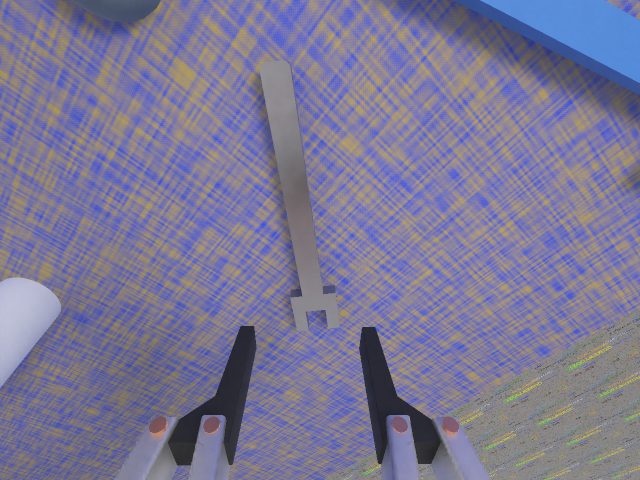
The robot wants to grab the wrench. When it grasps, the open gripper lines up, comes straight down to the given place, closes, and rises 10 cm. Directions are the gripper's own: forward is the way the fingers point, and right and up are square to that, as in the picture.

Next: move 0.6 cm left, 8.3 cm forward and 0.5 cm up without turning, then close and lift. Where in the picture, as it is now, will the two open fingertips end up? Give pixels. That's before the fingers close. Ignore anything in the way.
[266, 231] and [335, 232]

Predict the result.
It's held firmly, and lifts cleanly.

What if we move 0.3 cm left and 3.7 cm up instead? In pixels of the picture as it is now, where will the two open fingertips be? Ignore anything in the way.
[239, 263] and [362, 265]

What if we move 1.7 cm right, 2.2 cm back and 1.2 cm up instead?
[291, 362] and [420, 363]

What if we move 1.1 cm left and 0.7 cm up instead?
[227, 325] and [336, 326]

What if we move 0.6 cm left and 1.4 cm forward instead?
[246, 313] and [343, 314]

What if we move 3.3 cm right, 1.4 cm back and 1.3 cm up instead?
[337, 344] and [458, 345]

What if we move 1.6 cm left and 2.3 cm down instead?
[223, 372] and [320, 372]

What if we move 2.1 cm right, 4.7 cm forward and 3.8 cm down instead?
[306, 321] and [377, 322]
